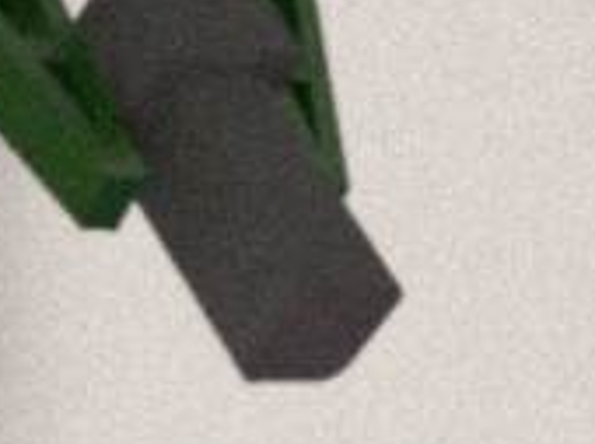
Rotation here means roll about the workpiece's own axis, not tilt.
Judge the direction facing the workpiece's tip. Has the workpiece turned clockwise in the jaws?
Yes
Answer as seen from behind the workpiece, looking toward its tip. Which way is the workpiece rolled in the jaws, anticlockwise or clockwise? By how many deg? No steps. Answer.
5 degrees anticlockwise
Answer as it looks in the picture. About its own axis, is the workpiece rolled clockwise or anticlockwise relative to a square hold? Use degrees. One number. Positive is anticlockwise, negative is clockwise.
-5
